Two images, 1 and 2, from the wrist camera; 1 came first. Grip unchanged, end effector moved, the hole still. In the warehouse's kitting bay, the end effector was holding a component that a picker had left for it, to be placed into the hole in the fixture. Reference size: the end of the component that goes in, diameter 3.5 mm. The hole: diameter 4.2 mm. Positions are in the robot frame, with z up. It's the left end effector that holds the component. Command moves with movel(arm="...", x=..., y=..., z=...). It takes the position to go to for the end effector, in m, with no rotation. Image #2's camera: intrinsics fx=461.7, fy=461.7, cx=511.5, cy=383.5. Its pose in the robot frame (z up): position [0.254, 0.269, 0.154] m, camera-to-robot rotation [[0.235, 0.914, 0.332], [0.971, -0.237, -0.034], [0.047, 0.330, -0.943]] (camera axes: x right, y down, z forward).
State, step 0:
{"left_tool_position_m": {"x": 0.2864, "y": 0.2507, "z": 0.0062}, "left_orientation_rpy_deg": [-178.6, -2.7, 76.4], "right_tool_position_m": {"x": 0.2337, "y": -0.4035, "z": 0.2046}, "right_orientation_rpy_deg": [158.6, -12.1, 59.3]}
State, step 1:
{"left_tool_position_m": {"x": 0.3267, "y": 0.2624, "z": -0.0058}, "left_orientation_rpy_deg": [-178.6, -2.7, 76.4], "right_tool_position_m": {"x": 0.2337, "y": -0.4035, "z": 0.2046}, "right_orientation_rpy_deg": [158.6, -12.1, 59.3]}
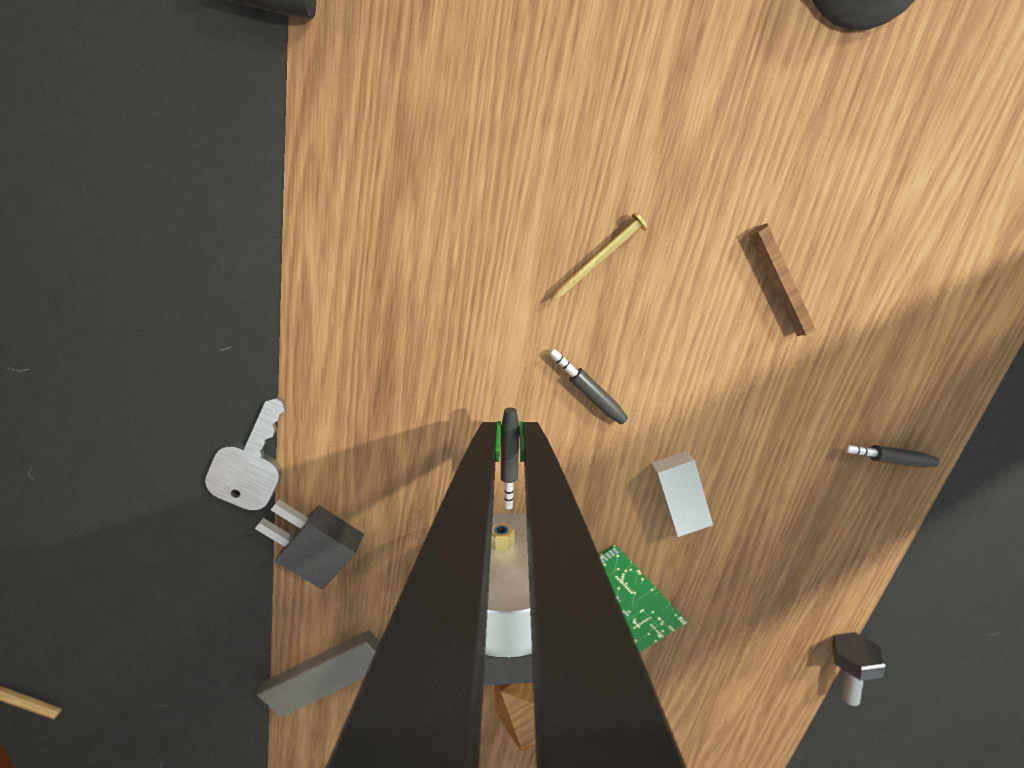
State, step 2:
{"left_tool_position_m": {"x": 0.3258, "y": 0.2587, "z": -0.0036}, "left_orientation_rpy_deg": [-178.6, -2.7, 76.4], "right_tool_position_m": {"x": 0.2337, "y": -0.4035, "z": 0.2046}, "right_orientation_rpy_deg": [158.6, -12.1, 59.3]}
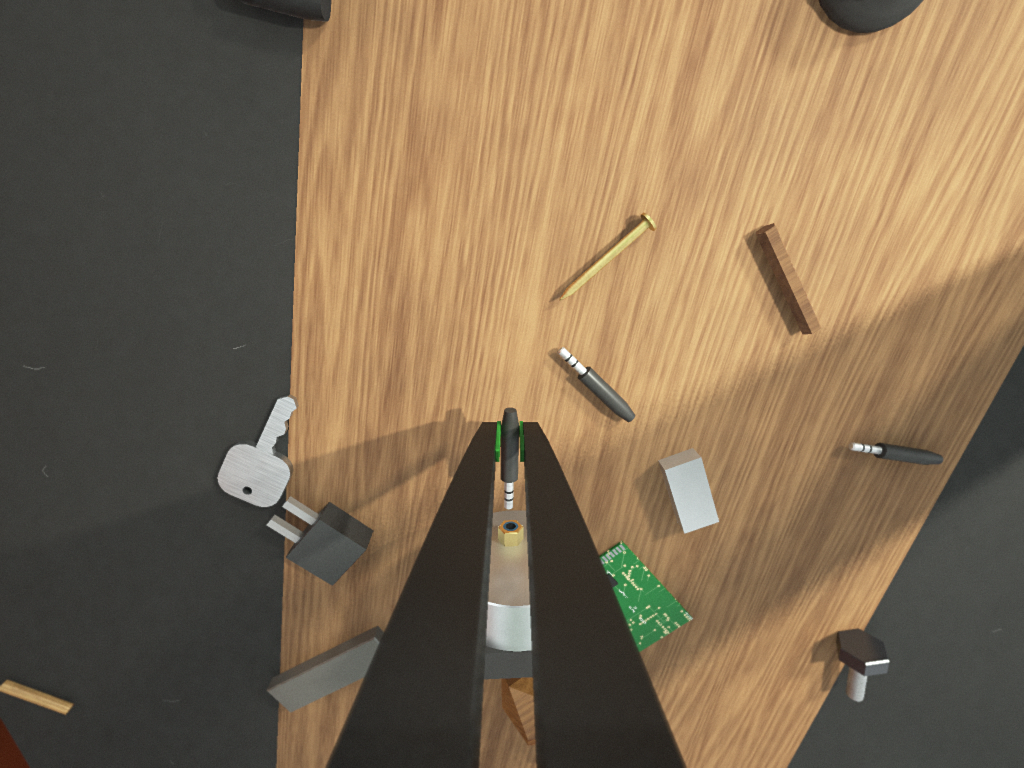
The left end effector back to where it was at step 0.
movel(arm="left", x=0.2864, y=0.2507, z=0.0062)
